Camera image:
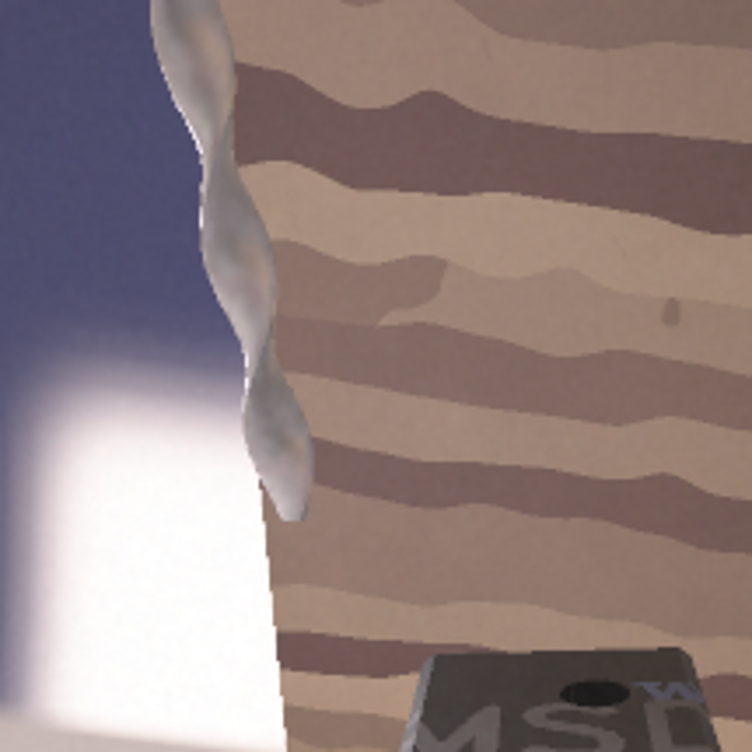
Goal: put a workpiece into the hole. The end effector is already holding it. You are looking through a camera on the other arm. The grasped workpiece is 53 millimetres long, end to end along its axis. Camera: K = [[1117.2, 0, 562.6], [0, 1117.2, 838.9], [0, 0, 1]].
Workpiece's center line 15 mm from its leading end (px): [236, 245]
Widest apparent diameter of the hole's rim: 70 px
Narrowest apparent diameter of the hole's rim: 27 px

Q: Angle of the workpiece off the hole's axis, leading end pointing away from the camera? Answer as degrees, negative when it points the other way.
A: -1
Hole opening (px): [595, 693]
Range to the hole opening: 6.7 cm

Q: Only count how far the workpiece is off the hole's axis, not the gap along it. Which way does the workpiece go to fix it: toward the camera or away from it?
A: Toward the camera, 10.8 mm.

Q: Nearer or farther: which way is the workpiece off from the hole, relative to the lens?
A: Farther
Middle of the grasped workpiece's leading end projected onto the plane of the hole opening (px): [313, 649]
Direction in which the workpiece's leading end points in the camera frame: [0.10, 0.87, 0.49]
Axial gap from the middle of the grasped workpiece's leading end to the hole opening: 8.8 mm
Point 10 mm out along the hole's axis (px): [593, 524]
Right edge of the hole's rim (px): [629, 691]

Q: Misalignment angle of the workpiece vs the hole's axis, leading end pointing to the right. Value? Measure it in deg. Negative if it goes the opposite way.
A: +4

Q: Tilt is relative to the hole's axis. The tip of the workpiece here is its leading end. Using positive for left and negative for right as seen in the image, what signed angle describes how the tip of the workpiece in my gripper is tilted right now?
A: -4°
